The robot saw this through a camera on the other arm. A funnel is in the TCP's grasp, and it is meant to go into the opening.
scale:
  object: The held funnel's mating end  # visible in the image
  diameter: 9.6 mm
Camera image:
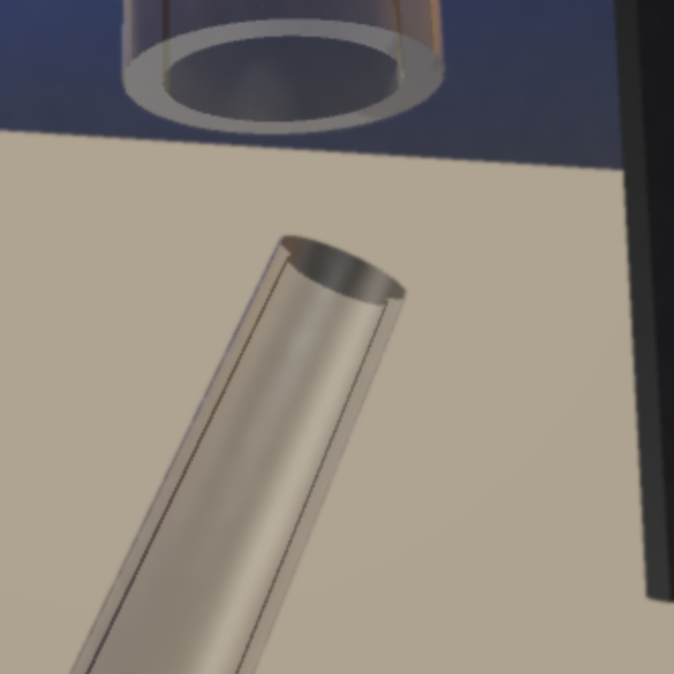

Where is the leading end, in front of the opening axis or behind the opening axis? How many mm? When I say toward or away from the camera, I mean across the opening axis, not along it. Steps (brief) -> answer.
Leading end at [342, 267], opening at [282, 81]
Gap along the axis ≈ 7.1 mm
Pushed straight in, it lands at [337, 146]
Its miss has a component of 66.7 px away from the viewer
Scale that way ≈ 6.19 px/mm
Offset = 66.7 / 6.19 = 10.8 mm
So: Behind, 10.8 mm

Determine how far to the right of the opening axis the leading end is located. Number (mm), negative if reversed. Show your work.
Leading end at [342, 267], opening at [282, 81]
Gap along the axis ≈ 7.1 mm
Pushed straight in, it lands at [337, 146]
Its miss has a component of 52.8 px to the right
Scale that way ≈ 18.58 px/mm
Offset = 52.8 / 18.58 = 2.8 mm
So: 2.8

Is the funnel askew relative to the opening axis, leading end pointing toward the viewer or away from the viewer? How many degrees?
0°

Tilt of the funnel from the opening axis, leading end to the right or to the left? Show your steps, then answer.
Leading end at [342, 267]
20 mm back along its center line: [191, 608]
If it were straight, that would be at [358, 647]
The difference has a component of 166.0 px to the left
At about 19.33 px/mm, that's 166.0 / 19.33 = 8.6 mm
Its rear end leans asin(8.6 / 20) = 25° that way, so its leading end points to the right
So: Right
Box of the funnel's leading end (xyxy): [279, 235, 407, 299]
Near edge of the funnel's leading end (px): [343, 250]
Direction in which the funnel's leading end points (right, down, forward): [0.43, -0.87, 0.26]
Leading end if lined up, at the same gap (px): [286, 215]
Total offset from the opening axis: 11.1 mm
